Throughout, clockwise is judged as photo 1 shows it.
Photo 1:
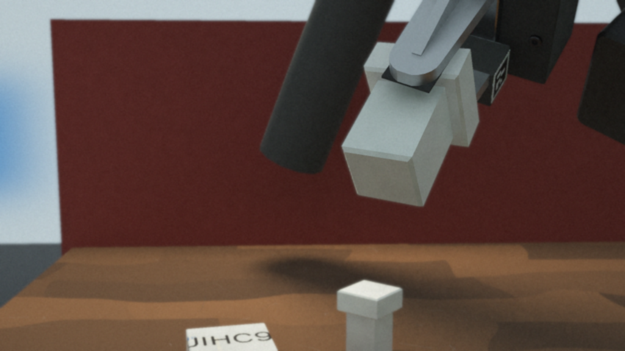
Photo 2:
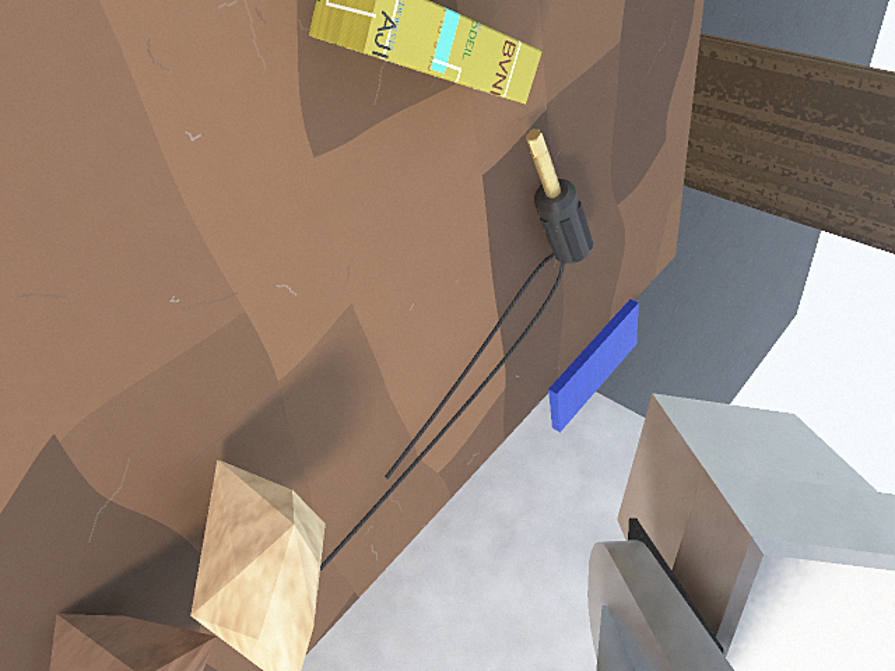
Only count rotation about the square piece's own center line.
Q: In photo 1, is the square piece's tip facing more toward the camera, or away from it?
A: toward

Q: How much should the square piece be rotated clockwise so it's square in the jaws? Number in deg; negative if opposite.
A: 9

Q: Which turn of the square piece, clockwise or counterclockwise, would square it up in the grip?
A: clockwise
